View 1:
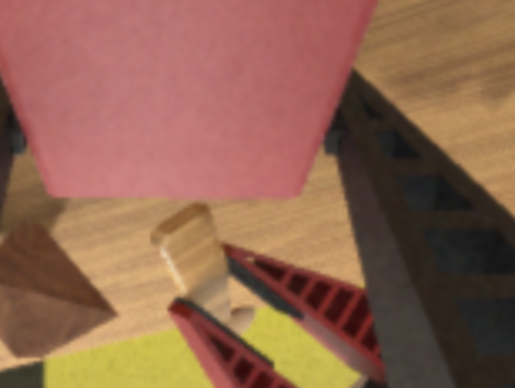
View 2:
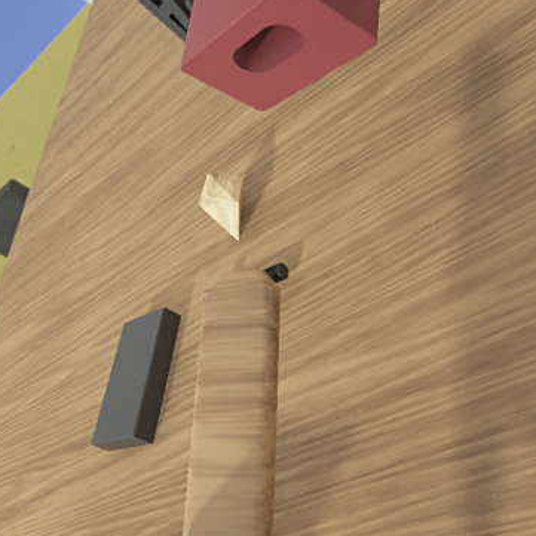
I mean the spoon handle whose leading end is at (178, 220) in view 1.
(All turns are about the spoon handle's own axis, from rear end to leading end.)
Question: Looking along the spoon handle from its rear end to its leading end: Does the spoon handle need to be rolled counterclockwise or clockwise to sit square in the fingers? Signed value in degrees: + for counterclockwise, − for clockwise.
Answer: -23.2

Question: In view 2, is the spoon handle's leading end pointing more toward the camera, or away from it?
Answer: Away
